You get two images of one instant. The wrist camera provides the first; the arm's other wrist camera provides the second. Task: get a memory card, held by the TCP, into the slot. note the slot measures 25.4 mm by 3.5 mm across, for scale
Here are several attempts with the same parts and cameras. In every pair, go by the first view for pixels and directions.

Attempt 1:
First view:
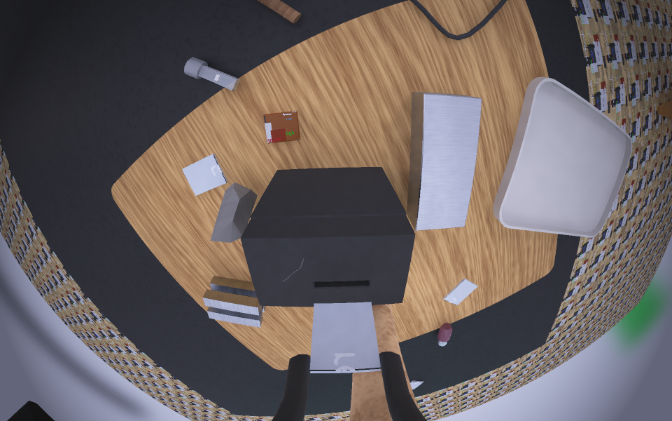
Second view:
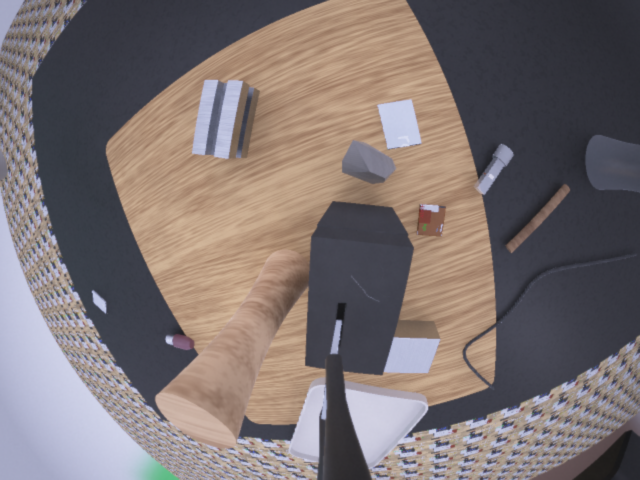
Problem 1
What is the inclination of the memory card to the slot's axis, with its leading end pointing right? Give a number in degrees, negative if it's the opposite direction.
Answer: 0

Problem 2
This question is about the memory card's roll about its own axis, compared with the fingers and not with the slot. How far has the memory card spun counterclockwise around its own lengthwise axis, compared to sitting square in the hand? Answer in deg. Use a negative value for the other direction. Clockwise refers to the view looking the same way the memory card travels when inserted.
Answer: 0

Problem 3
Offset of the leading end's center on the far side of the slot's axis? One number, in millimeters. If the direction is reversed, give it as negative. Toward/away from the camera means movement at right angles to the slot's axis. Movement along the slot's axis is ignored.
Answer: 0
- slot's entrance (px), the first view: (341, 284)

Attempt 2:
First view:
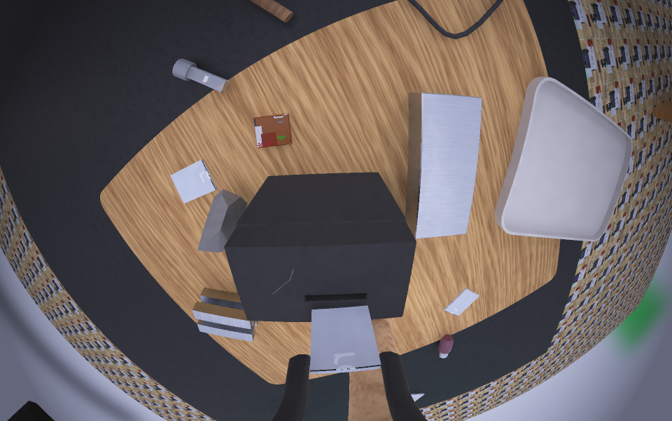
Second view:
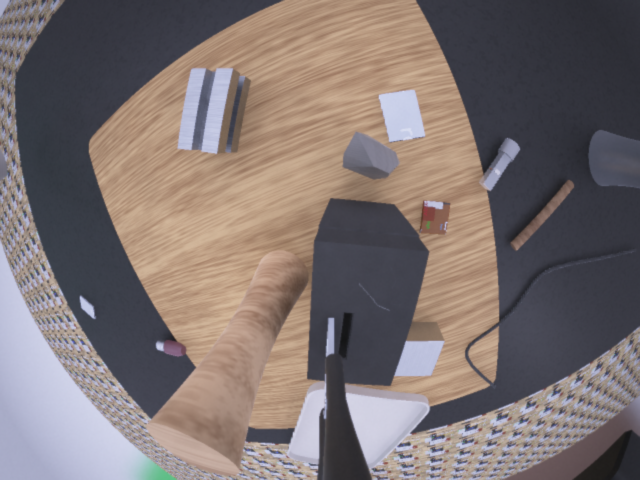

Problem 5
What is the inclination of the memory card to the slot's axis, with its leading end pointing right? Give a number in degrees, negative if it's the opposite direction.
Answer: -2

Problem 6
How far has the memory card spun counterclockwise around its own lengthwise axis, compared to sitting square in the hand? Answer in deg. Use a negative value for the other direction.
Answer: 1

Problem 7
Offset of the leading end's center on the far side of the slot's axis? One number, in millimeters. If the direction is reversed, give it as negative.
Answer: 6
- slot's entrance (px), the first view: (336, 298)
